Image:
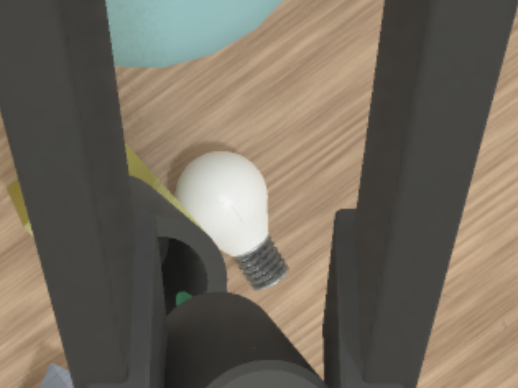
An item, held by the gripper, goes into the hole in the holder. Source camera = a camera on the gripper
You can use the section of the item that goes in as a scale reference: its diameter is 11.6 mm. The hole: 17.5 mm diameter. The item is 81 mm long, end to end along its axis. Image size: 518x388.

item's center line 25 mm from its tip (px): [201, 330]
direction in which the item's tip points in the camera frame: [-0.17, -0.30, 0.94]
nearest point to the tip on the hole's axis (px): [165, 290]
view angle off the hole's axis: 16 degrees
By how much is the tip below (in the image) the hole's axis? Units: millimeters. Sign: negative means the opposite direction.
+1.6
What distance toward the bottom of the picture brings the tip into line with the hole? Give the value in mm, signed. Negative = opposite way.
-1.6
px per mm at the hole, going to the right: 5.4
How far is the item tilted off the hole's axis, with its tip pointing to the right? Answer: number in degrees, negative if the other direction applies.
+4
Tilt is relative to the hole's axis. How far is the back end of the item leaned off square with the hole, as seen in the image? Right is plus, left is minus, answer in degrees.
-4°
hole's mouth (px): [161, 284]
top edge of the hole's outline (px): [160, 237]
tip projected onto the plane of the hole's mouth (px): [177, 291]
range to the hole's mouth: 23.4 cm
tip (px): [182, 297]
